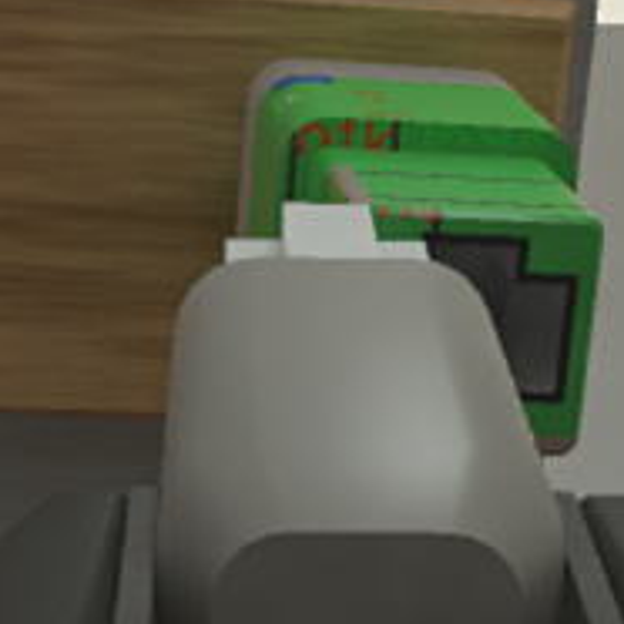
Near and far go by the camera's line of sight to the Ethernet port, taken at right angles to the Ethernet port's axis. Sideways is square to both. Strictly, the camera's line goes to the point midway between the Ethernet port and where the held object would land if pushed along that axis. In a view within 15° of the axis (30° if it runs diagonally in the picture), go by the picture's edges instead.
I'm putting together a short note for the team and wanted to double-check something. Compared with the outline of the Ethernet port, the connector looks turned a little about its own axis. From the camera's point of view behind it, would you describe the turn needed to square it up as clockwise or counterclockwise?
Clockwise
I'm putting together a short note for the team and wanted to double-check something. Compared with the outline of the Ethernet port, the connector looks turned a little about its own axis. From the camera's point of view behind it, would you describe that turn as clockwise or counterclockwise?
Counterclockwise
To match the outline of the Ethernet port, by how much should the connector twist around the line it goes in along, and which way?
Clockwise, 3.8°.
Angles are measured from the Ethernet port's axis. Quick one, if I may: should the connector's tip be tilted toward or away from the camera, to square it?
Toward
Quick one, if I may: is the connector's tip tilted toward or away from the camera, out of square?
Away
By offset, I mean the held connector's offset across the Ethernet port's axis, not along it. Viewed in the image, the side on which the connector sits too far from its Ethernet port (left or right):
Left
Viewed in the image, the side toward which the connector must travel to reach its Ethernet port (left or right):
Right
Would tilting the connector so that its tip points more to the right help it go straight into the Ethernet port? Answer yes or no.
no
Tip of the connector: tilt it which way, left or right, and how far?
4.5° to the left
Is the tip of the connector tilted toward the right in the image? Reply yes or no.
yes
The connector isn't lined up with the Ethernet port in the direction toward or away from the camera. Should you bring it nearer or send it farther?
Farther
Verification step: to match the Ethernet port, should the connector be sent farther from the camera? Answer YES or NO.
YES
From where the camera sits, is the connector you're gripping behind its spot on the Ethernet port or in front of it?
In front
